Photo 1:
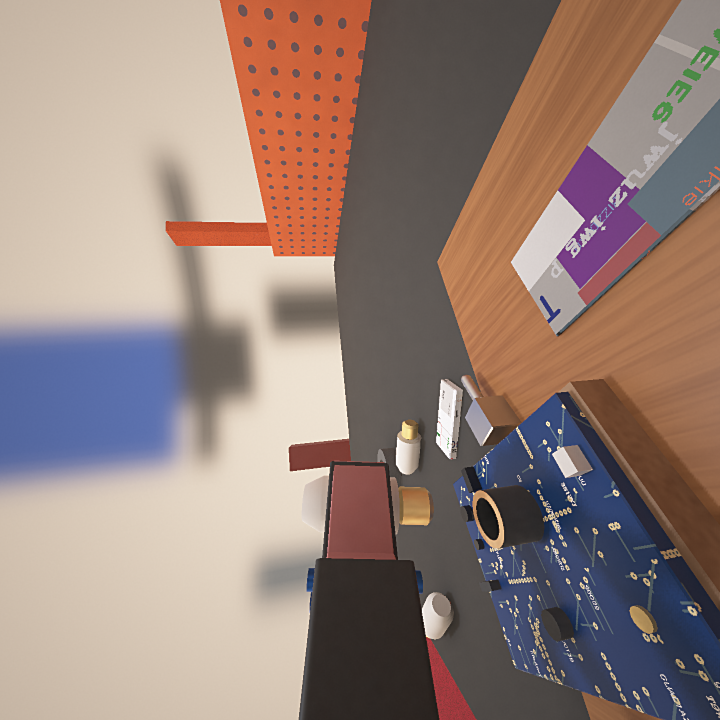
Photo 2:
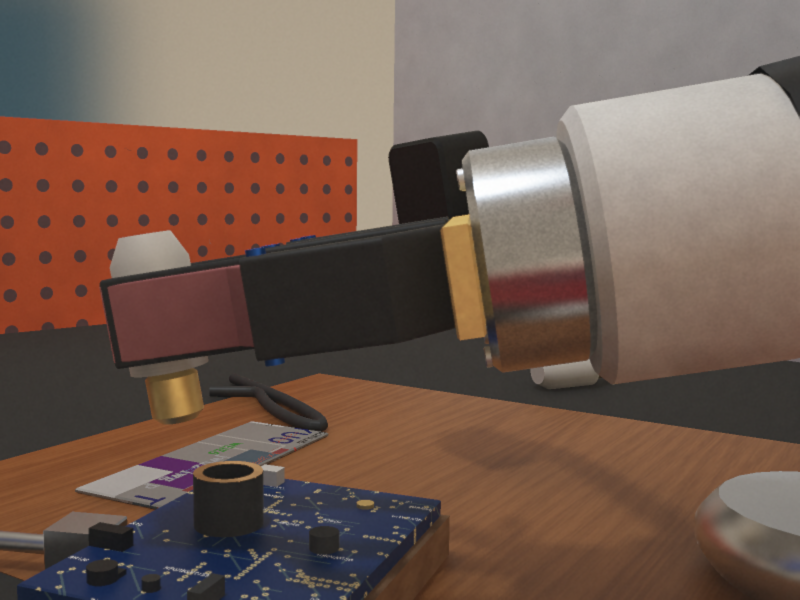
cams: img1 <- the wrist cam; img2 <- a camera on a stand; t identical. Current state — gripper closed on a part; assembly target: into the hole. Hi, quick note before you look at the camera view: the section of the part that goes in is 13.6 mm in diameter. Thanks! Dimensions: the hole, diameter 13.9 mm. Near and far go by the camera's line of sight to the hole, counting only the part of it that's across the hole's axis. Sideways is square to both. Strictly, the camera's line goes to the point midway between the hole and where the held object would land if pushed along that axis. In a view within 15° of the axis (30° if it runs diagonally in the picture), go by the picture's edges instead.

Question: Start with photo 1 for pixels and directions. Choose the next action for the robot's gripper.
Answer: Tilt the part's rear end 9 deg toward the bottom of the picture and 4 deg nearer to the camera, pivoting on its tip. Shift the part 7.0 mm toward the bottom of the picture and 11.1 mm nearer to the camera. Then guide it straight in.
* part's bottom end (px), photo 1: (430, 506)
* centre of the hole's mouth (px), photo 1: (487, 518)
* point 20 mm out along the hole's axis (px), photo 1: (434, 527)
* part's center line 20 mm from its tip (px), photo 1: (379, 504)
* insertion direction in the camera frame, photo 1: [0.98, -0.07, 0.17]
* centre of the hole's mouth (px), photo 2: (228, 471)
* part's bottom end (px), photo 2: (179, 419)
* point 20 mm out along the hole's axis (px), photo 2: (227, 399)
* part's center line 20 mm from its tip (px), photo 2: (165, 345)
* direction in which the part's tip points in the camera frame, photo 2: [0.16, 0.98, 0.10]
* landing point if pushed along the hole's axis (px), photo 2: (180, 478)
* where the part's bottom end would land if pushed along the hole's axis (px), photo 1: (467, 500)
